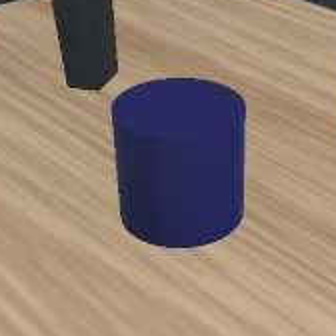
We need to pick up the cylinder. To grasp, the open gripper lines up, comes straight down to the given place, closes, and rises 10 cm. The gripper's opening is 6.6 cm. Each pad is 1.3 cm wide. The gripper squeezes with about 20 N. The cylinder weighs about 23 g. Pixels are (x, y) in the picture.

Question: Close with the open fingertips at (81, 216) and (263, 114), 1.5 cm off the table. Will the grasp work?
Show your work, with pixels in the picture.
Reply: Way in: clear.
The fingers overlap it by 1.6 cm from their tips.
Width at the pads: 3.1 cm
Once gripped, the pads press on it head-on.
Weight: about 23 g
Center of mass: (180, 160), 0.1 cm horizontally from the middle of where it's gripped
The pads can hold that.
Answer: Yes.
